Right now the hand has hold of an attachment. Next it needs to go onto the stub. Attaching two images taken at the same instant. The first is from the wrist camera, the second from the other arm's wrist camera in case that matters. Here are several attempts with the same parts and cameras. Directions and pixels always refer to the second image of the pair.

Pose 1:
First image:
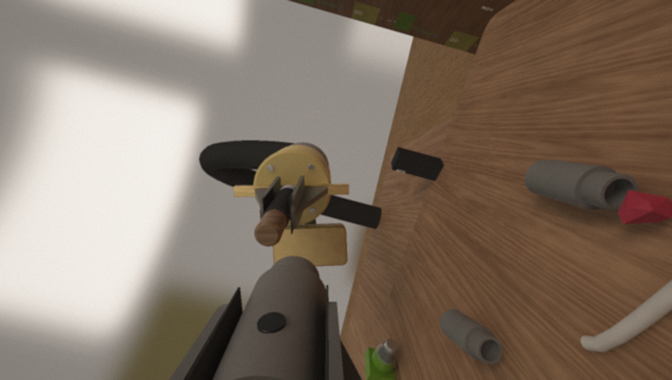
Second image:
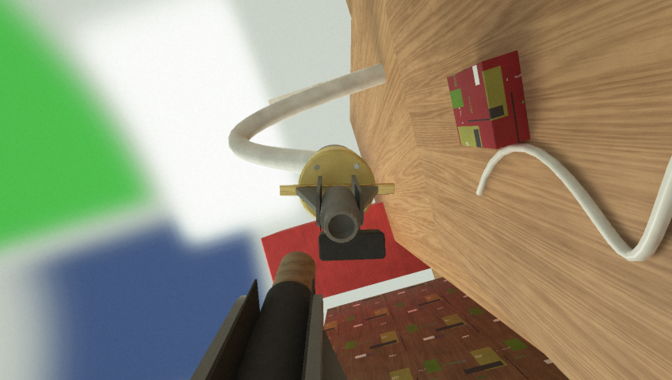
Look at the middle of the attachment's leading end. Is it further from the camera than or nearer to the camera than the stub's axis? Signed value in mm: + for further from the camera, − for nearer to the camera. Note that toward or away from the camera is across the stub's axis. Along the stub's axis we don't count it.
-1.1

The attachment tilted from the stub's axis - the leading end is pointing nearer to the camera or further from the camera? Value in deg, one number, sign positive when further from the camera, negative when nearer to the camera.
0

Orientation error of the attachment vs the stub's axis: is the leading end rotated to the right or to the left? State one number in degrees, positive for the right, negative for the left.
0
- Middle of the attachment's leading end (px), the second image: [341, 226]
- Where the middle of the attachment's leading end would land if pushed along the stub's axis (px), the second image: [345, 265]

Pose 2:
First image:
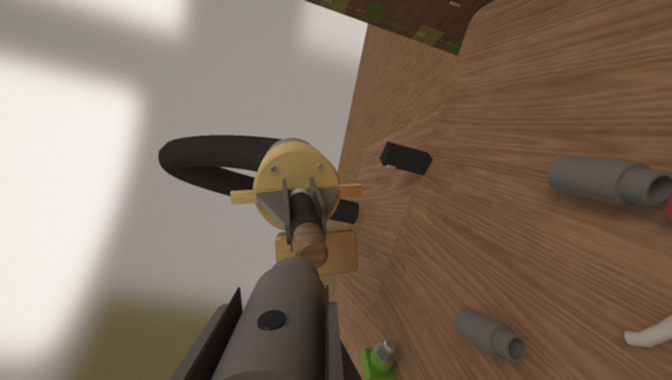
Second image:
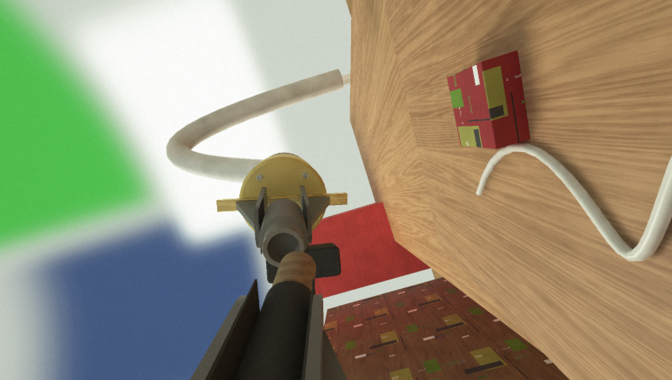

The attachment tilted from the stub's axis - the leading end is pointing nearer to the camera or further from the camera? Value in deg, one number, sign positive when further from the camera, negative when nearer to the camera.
-6

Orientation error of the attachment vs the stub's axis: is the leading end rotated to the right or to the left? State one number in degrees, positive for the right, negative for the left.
+8
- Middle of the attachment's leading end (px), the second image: [283, 248]
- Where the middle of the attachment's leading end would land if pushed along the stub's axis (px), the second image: [277, 264]

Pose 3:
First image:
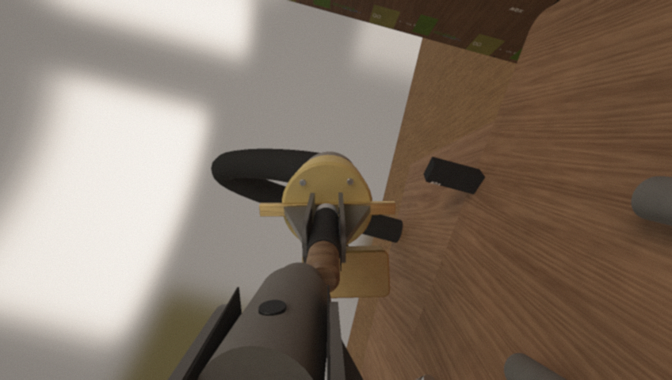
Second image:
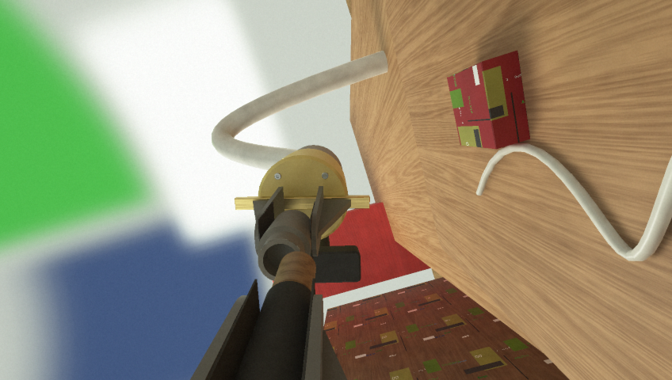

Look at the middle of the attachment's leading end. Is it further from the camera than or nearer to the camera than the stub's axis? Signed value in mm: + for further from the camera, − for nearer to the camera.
+2.3

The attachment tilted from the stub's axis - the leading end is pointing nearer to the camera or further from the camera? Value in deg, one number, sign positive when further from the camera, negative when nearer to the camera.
-7
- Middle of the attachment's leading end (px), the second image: [280, 260]
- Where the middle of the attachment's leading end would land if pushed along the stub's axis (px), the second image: [278, 266]

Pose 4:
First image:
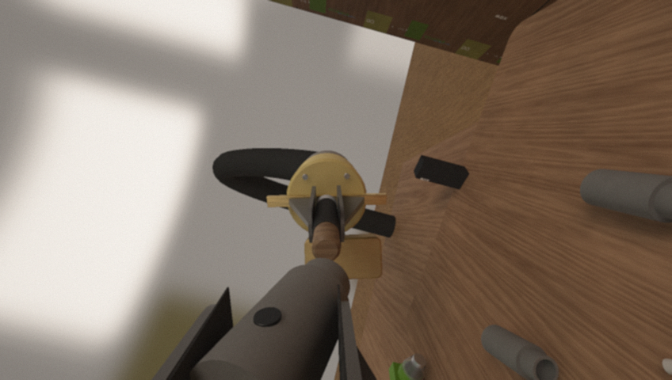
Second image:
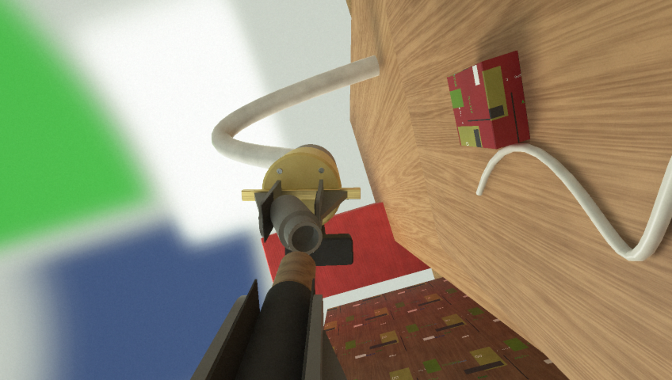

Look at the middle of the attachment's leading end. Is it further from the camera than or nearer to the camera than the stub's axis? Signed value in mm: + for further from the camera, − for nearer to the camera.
+3.0

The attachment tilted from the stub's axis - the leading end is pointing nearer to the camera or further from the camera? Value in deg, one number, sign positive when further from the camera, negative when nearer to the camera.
-5

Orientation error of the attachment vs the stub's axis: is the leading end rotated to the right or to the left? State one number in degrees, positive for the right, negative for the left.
+19
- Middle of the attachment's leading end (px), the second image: [305, 238]
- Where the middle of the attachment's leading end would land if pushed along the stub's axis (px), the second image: [298, 272]

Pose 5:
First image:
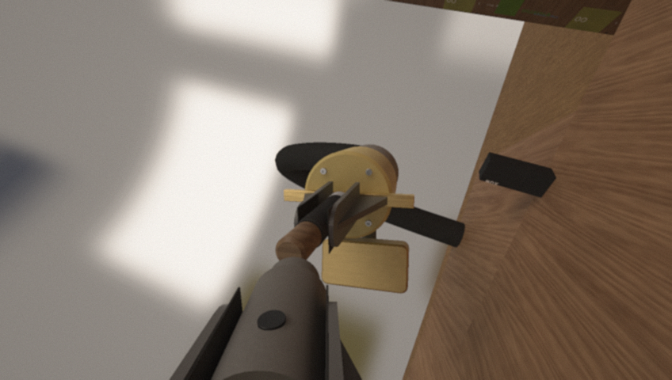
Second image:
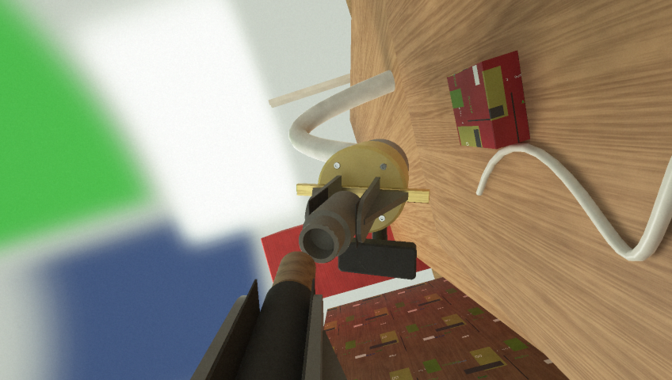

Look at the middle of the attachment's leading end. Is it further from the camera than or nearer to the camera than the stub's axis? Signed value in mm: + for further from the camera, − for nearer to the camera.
-4.8

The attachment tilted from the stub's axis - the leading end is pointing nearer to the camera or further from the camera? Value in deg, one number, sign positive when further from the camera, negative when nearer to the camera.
+3

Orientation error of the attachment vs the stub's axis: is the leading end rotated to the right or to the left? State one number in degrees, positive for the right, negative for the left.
-17
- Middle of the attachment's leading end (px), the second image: [318, 243]
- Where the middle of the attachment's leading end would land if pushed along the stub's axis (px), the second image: [317, 257]

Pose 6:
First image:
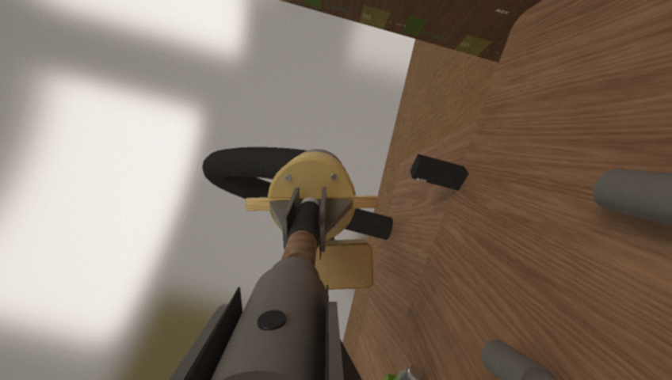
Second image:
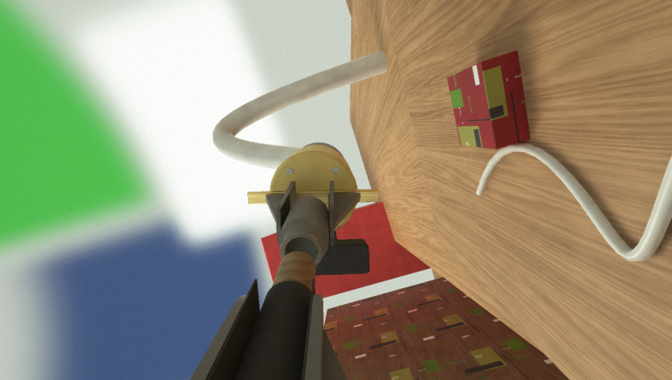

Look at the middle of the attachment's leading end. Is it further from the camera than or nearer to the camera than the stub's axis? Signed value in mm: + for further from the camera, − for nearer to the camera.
0.0

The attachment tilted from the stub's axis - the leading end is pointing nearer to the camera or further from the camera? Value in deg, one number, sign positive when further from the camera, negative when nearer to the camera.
0

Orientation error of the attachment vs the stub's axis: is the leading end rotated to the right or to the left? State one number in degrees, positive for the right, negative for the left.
0
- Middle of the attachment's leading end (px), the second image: [301, 252]
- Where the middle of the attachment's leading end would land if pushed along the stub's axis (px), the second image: [298, 265]
